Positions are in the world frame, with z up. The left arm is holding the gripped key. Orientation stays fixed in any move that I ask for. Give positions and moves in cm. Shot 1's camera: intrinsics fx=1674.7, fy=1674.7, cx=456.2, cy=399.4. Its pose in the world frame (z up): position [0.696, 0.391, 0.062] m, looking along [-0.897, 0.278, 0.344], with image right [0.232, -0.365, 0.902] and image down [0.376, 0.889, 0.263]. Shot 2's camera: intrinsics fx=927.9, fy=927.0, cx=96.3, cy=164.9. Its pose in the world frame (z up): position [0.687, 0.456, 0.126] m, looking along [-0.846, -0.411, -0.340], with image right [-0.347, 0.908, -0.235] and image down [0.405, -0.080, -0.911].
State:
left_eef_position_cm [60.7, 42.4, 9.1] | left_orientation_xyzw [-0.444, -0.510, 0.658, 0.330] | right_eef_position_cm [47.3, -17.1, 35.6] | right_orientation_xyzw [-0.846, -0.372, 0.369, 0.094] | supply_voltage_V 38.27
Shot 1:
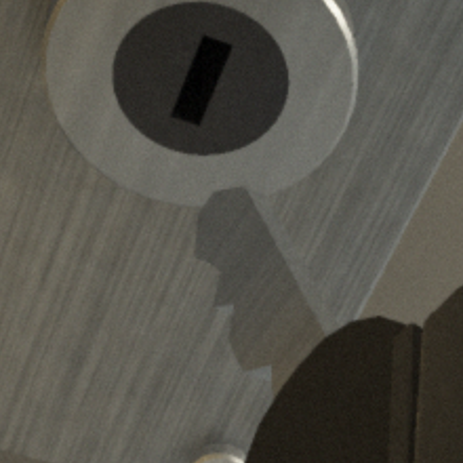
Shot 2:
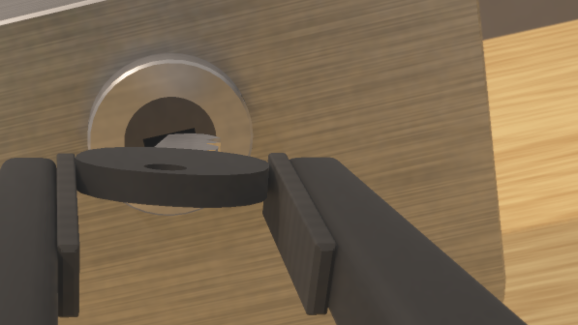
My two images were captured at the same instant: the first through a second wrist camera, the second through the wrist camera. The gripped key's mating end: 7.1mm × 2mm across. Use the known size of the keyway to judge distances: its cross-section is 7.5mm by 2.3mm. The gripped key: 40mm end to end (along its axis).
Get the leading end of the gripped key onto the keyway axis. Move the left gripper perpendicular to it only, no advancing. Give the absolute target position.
[60.8, 42.1, 8.8]
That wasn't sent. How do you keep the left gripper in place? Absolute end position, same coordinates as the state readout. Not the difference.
[60.7, 42.4, 9.1]
